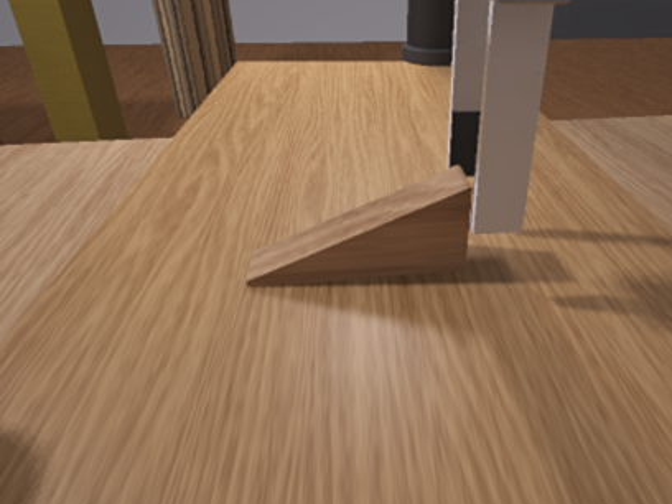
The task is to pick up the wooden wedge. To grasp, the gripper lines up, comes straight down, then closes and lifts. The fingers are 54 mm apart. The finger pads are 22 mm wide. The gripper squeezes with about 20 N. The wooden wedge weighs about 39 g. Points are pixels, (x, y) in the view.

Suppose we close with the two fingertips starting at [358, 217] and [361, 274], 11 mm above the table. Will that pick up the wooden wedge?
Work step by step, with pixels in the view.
Way in: clear.
The fingers overlap it by 19 mm from their tips.
Width at the pads: 25 mm
Once gripped, the pads press on it head-on.
Weight: about 39 g
Center of mass: [388, 235], 13 mm horizontally from the middle of where it's gripped
The pads can hold that.
Answer: Yes.
